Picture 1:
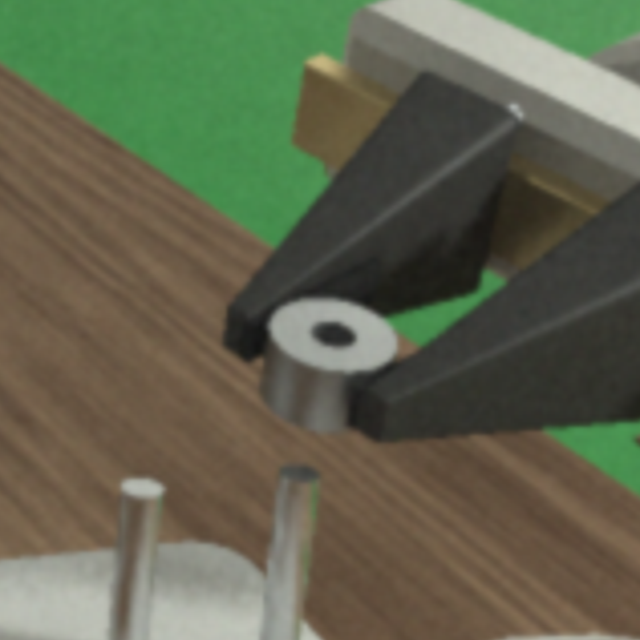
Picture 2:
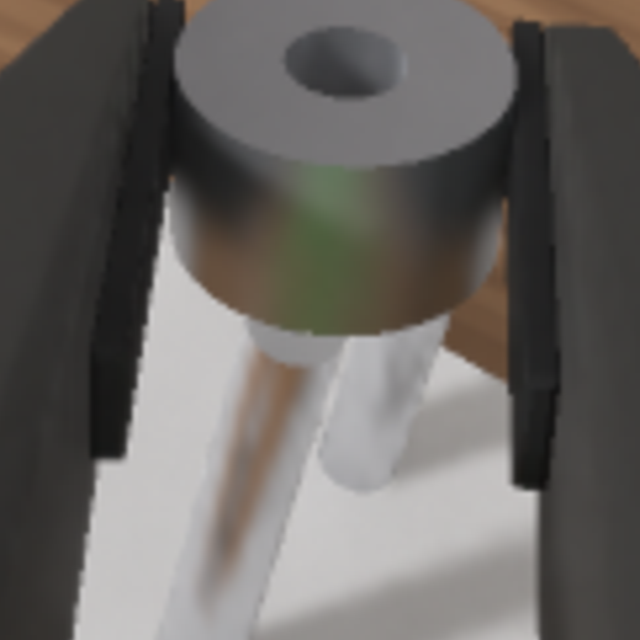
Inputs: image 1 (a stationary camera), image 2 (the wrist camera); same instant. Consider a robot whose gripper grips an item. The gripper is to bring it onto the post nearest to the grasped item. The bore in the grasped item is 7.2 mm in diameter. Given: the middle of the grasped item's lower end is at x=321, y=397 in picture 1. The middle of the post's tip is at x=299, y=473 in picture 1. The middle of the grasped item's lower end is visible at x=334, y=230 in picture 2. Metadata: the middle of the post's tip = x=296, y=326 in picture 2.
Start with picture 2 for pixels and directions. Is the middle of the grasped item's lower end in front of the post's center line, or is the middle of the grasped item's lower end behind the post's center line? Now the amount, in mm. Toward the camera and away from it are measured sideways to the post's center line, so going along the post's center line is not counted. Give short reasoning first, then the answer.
Picture 2: leading end at x=334, y=230, post at x=296, y=326
Picture 1: leading end at x=321, y=397, post at x=299, y=473
Let g be the gap along the axis, d the offset away from picture 2's camera, and s the offset to the right in picture 2
s ≈ 0.6 mm
In picture 2 it looks 6.1 mm out along the axis: 0.68 g + 0.73 d = 6.1
In picture 1 it looks 12.4 mm out along the axis: 0.9 g - 0.3 d + 0.3 s = 12.4
Solving: g = 12.5 mm, d = -3.3 mm
So: In front, 3.3 mm
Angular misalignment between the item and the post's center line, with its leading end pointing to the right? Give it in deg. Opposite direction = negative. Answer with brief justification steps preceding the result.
Leading end at x=334, y=230
10 mm back along its center line: x=343, y=93
If it were straight, that would be at x=370, y=110
The difference has a component of 30.6 px to the left
At about 17.13 px/mm, that's 30.6 / 17.13 = 1.8 mm
Its tail end leans asin(1.8 / 10) = 10° that way, so its leading end points to the right
So: 10
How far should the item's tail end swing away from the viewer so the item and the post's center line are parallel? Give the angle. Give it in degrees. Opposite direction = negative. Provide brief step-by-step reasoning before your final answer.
Leading end at x=334, y=230
10 mm back along its center line: x=343, y=93
If it were straight, that would be at x=370, y=110
The difference has a component of 11.4 px away from the viewer
At about 11.61 px/mm, that's 11.4 / 11.61 = 1.0 mm
Its tail end leans asin(1.0 / 10) = 6° that way, so its leading end points toward the viewer
So: -6
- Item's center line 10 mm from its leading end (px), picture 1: x=331, y=346
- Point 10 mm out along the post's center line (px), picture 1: x=306, y=416
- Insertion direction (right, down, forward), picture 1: [-0.06, 0.93, 0.36]
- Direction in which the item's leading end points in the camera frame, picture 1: [-0.07, 0.84, 0.54]
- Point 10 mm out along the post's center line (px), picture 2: x=328, y=217
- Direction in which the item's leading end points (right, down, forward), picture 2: [-0.06, 0.88, 0.48]
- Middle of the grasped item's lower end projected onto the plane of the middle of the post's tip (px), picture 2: x=293, y=366
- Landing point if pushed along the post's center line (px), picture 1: x=312, y=467
